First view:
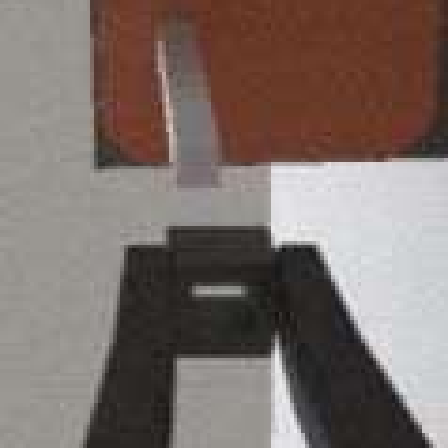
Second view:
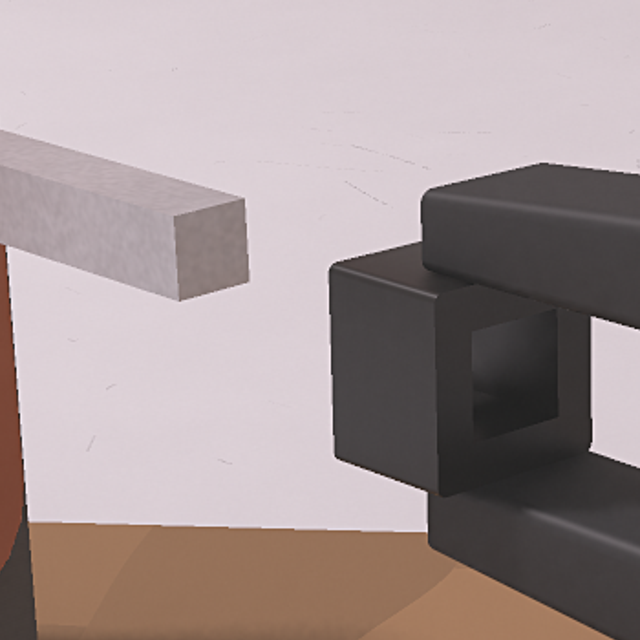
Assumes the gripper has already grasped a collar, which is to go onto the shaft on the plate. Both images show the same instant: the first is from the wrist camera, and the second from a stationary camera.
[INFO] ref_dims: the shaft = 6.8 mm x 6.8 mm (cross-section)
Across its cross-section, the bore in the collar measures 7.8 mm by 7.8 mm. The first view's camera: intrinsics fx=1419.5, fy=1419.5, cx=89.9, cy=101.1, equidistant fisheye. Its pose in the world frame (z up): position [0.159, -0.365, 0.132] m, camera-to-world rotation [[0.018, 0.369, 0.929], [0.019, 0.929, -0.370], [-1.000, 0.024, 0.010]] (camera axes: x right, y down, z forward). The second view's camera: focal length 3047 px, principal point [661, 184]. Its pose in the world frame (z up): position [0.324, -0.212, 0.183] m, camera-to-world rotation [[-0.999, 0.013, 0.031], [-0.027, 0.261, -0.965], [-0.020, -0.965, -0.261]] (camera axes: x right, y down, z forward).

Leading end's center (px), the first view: [216, 271]
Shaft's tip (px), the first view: [197, 168]
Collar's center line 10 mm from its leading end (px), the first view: [222, 307]
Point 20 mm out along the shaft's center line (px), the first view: [207, 226]
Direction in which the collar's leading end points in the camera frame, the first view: [0.00, -0.37, 0.93]
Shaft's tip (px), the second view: [212, 249]
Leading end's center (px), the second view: [407, 341]
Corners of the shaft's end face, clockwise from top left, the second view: [173, 216], [244, 198], [249, 282], [179, 301]
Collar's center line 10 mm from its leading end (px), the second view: [503, 371]
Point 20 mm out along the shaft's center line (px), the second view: [379, 300]
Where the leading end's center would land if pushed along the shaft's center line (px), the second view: [176, 268]
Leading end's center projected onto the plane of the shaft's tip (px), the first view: [202, 188]
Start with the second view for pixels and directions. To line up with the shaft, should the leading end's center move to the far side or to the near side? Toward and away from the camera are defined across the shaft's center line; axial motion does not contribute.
Far side
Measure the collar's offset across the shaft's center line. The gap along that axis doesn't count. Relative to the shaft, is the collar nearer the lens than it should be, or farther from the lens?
Nearer
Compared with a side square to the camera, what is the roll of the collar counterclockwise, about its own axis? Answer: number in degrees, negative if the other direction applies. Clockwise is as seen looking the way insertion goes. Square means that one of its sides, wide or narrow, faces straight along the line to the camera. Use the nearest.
25
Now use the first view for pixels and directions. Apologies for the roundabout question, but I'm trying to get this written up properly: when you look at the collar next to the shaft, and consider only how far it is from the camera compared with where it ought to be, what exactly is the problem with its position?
It's too far from the camera
